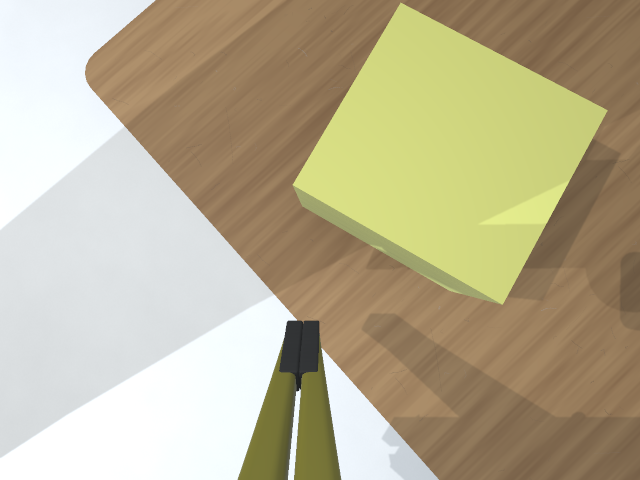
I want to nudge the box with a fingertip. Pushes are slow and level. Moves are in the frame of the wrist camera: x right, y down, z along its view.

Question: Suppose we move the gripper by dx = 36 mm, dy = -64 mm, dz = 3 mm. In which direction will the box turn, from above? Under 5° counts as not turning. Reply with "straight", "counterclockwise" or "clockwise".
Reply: clockwise
